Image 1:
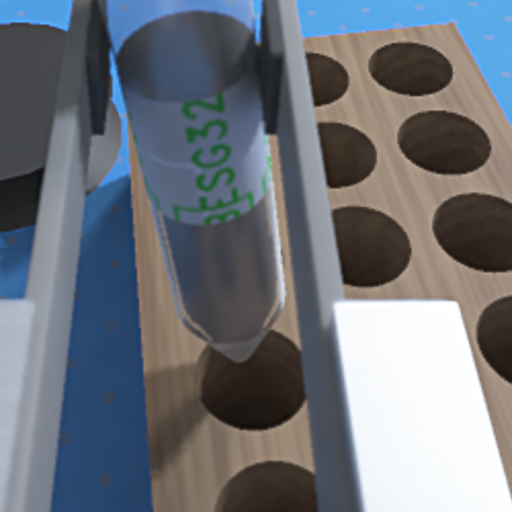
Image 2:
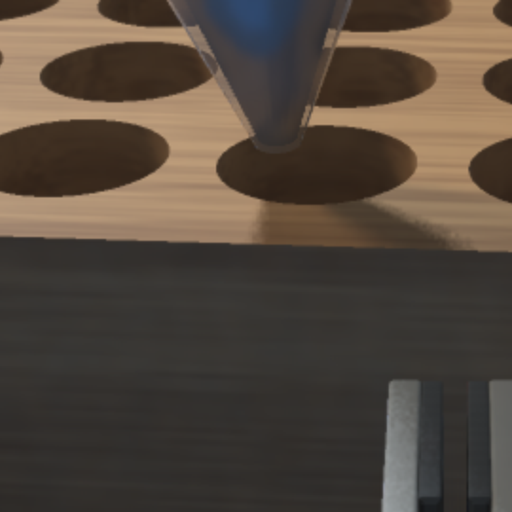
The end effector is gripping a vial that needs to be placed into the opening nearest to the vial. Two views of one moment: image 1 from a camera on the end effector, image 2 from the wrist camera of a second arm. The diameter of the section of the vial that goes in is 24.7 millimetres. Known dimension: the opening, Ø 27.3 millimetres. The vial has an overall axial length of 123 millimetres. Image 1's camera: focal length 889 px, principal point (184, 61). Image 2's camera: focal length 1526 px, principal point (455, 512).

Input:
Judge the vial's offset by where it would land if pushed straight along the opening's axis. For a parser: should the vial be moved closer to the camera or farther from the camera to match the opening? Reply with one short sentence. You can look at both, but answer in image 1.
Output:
It should be moved closer to the camera.
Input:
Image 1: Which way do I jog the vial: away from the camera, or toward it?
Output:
toward
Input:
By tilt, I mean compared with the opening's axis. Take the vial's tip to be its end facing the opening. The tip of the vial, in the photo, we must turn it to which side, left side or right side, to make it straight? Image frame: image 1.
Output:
left
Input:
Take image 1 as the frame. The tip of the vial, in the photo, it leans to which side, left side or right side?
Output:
right
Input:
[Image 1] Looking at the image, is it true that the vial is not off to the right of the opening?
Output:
Yes
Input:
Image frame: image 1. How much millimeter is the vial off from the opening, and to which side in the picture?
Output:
2.9 mm to the left
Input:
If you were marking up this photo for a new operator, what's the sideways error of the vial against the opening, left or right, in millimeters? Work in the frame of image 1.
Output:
Left, 2.9 mm
